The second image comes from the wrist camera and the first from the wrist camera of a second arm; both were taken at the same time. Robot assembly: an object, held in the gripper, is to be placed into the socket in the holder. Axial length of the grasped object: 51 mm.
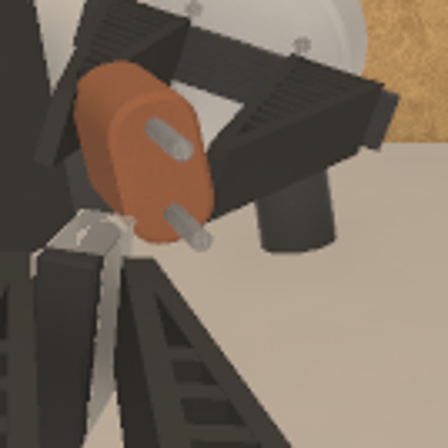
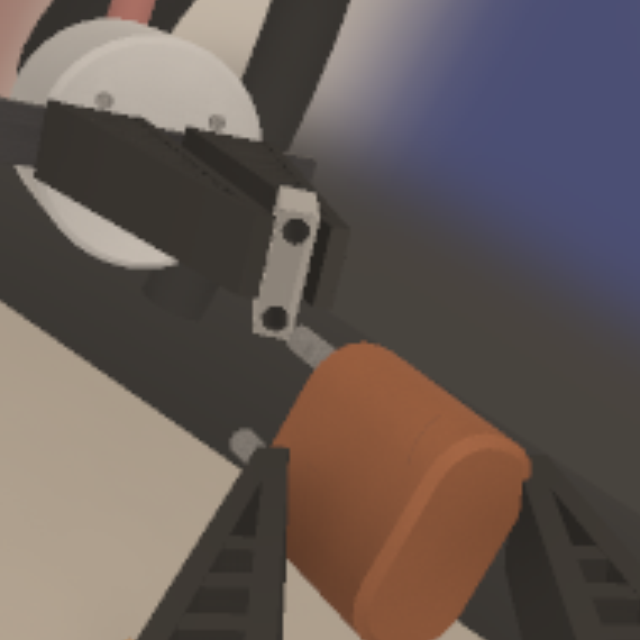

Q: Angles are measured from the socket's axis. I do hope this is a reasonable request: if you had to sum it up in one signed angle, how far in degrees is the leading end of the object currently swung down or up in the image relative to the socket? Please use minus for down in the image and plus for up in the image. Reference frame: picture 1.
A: -3°
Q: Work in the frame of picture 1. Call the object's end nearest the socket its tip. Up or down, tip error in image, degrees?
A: Down 3°
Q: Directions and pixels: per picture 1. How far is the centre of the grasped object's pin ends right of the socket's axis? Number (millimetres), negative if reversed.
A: 3.5
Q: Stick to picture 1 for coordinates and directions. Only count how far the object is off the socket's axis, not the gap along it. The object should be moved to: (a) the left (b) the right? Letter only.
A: a
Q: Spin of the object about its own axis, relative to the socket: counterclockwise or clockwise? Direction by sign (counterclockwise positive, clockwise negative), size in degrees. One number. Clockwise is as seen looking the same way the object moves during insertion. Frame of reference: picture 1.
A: -18
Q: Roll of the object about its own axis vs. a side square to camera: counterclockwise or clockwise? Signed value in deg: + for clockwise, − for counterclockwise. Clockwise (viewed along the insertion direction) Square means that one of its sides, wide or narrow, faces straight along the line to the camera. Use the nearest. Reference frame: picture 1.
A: -33
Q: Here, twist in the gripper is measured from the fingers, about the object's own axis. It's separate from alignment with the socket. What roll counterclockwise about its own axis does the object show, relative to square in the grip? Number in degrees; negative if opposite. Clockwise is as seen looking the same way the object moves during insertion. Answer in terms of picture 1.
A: -32
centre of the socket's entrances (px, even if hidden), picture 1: [98, 300]
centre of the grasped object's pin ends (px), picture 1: [193, 197]
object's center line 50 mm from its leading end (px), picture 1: [120, 131]
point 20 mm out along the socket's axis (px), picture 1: [127, 261]
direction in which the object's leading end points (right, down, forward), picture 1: [0.19, 0.30, -0.93]
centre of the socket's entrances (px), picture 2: [285, 275]
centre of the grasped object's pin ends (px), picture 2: [268, 388]
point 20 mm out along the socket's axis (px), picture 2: [286, 307]
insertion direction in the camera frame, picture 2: [-0.03, -0.37, 0.93]
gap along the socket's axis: 63.4 mm
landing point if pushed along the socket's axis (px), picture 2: [268, 270]
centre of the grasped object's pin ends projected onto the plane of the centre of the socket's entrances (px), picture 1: [122, 302]
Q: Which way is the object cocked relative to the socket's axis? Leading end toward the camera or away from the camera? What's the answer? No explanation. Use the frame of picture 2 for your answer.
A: toward
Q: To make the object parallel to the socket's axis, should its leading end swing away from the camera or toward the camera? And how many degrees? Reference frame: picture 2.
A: away, 7°
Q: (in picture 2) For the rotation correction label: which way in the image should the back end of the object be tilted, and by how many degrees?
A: Left, 28°
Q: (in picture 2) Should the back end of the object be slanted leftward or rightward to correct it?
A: It should be slanted leftward.
